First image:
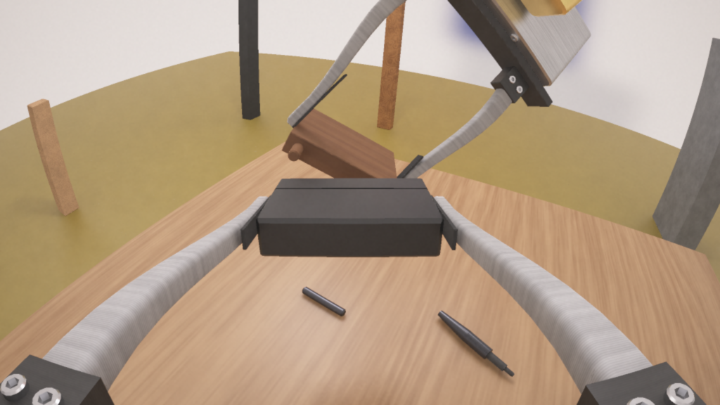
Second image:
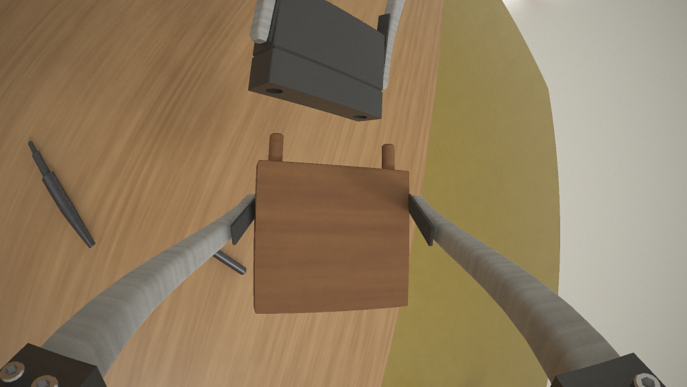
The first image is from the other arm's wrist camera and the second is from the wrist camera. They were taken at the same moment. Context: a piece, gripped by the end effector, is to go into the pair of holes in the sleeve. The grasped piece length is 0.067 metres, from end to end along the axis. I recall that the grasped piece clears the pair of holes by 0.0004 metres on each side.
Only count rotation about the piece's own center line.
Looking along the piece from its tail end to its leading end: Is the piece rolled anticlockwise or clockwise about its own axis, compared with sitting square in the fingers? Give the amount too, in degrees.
clockwise, 17.3°
